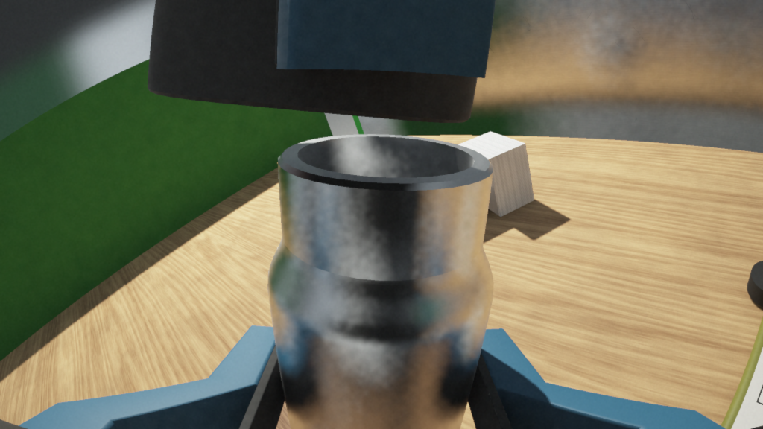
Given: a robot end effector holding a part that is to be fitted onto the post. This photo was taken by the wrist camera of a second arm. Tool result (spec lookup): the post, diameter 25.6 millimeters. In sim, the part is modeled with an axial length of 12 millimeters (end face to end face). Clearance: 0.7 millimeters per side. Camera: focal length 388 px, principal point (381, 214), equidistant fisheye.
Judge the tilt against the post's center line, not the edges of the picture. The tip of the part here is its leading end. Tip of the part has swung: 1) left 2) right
1
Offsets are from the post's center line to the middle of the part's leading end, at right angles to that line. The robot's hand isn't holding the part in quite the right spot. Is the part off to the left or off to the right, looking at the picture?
It's off to the left.
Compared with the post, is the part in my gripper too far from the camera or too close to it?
It's too close to the camera.
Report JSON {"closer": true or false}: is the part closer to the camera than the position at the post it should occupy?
{"closer": true}
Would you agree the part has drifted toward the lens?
Yes
